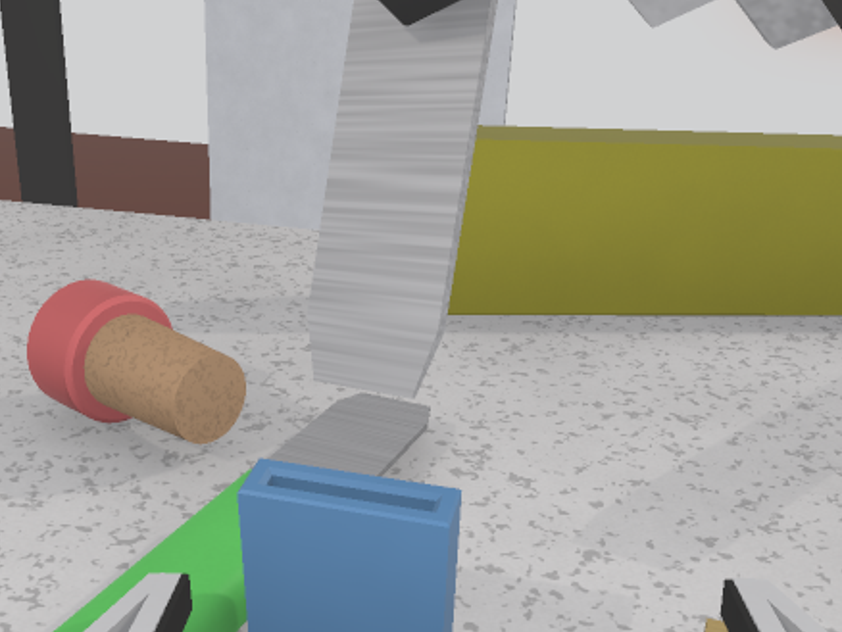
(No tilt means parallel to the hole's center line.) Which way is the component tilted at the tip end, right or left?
Left
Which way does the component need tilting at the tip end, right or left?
Right
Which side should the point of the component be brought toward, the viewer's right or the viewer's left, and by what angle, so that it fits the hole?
The viewer's right, 9°
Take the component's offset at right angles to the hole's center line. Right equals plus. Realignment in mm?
-2 mm
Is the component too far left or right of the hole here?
right
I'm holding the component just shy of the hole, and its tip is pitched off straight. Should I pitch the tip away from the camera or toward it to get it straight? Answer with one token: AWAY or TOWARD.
AWAY
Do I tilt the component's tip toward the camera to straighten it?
No.
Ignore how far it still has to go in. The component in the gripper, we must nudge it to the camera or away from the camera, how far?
To the camera, 4 mm.
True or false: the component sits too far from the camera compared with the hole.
True
